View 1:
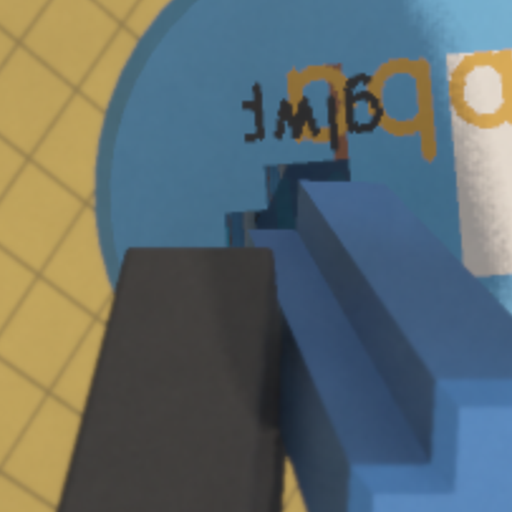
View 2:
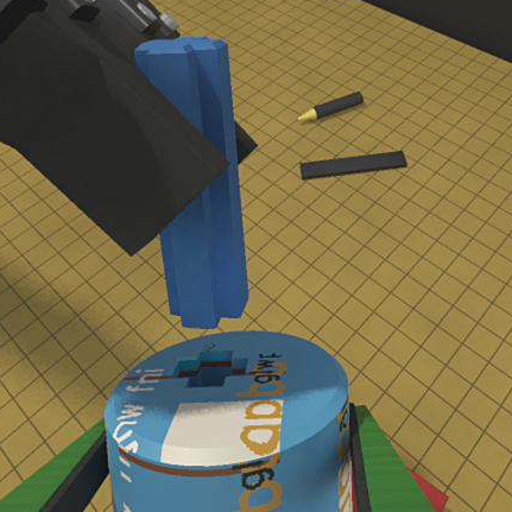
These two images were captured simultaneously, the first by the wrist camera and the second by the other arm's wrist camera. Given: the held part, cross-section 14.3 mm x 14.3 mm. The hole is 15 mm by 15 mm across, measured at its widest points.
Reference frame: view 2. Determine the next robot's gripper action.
Swing the held part's back end 2 degrees to the right and 11 degrees away from the viewer, pivoting on its tip. Turn it 8 degrees anticlockwise, as seen from its back end. Move the held part 0.7 mm to the left and 2.9 mm away from the viewer. Then guide it straight in.
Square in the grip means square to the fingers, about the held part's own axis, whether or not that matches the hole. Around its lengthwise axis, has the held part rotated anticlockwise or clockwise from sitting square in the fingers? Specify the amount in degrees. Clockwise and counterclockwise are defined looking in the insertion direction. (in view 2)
Clockwise, 3 degrees
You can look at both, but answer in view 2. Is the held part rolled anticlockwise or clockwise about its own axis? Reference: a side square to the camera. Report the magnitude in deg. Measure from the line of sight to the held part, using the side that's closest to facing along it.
Clockwise, 21 degrees
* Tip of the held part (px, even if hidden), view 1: [334, 272]
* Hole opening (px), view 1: [313, 249]
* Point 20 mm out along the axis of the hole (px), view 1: [295, 314]
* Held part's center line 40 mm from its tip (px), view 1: [441, 446]
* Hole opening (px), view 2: [210, 367]
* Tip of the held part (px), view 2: [210, 310]
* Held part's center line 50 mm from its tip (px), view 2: [183, 61]
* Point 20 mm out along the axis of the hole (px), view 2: [205, 275]
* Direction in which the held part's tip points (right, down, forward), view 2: [0.03, 0.95, 0.32]
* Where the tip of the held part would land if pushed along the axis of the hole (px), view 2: [214, 374]
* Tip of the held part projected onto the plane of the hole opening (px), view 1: [342, 232]
